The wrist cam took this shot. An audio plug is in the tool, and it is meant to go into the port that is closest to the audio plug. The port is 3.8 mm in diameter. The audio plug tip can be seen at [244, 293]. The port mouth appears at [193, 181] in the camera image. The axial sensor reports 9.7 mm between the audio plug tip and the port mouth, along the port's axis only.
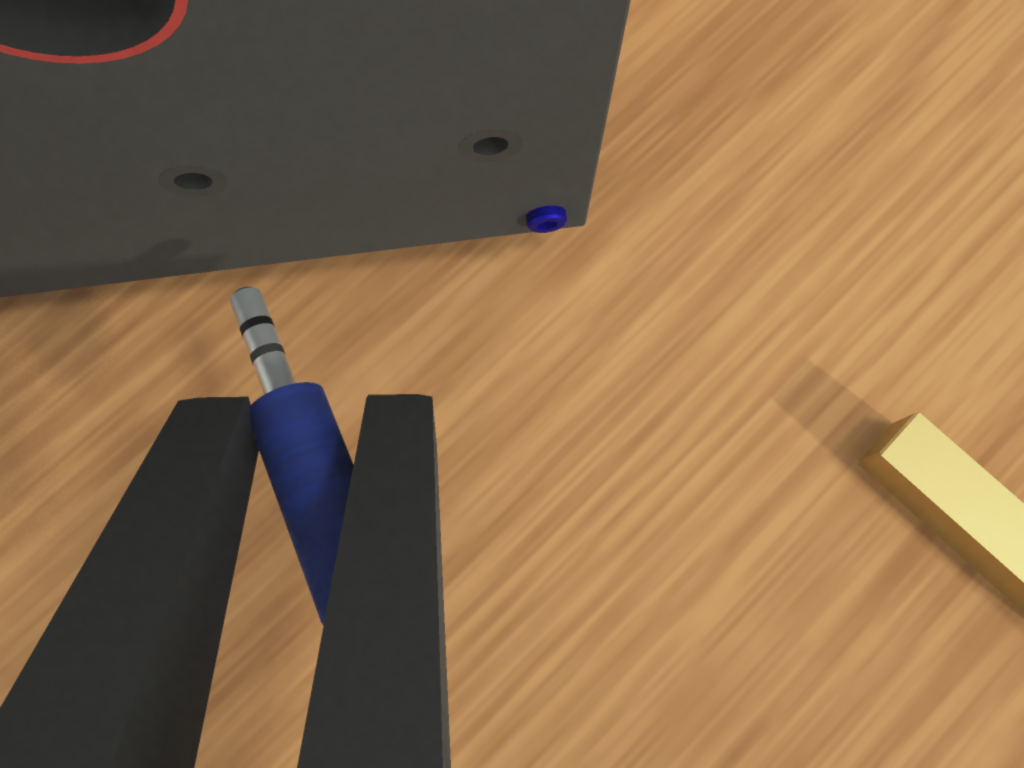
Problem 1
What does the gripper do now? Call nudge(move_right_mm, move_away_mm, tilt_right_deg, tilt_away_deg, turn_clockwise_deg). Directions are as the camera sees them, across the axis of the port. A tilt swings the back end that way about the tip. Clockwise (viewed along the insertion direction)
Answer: nudge(-4.4, -6.9, -14, 13, 0)
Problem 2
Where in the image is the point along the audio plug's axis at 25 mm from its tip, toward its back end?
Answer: [321, 498]
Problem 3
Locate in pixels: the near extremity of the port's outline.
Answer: [192, 172]
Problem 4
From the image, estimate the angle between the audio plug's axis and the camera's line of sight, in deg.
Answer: 58°
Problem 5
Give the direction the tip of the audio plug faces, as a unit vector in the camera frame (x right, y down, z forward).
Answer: [-0.41, -0.84, 0.35]
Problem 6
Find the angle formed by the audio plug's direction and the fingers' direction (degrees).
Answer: 33°
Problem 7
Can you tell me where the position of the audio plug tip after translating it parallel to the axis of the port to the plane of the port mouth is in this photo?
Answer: [238, 210]
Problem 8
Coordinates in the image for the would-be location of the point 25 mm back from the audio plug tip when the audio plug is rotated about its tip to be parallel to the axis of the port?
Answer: [259, 524]
